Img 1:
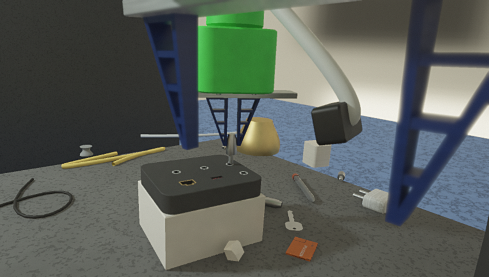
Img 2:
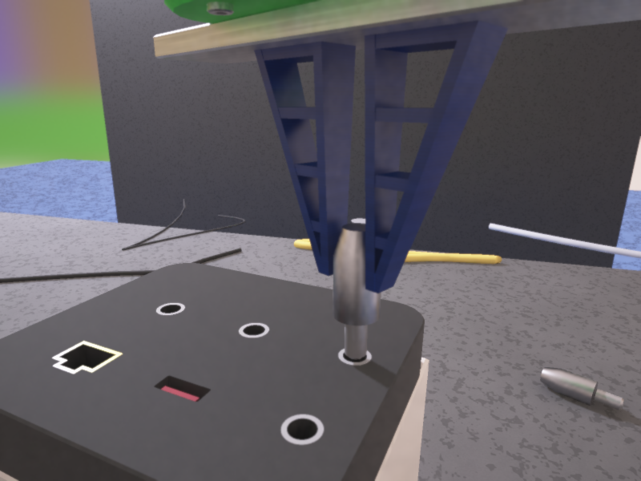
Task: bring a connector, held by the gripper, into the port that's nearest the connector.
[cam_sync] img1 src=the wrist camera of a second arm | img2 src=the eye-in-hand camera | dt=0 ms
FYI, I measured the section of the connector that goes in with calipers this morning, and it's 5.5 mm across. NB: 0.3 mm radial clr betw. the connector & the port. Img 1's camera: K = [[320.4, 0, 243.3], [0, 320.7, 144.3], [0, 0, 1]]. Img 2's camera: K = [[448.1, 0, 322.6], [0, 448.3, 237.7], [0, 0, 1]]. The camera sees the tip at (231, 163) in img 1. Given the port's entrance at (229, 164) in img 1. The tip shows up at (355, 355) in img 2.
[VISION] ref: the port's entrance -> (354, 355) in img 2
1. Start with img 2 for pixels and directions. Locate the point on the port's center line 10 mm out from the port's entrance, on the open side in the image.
(356, 320)

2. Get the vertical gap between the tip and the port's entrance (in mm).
1.3

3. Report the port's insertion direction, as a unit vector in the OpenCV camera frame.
[-0.01, 0.95, 0.30]

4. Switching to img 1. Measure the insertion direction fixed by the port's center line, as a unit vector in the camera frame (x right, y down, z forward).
[-0.05, 0.96, 0.27]

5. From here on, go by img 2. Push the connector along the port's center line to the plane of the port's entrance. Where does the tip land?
(355, 359)

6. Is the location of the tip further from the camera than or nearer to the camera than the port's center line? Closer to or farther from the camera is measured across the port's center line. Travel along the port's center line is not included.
nearer

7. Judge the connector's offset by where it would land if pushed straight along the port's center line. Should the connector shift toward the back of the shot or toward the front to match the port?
Toward the back

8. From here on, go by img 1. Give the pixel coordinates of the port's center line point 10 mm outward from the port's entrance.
(230, 155)

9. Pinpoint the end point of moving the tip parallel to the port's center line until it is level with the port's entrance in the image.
(230, 164)

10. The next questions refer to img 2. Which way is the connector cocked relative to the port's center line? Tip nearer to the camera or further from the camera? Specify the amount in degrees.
1° nearer

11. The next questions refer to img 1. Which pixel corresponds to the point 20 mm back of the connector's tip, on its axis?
(231, 145)

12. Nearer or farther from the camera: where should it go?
farther

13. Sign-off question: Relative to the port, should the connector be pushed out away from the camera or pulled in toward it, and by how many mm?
Out away from the camera, 1.0 mm
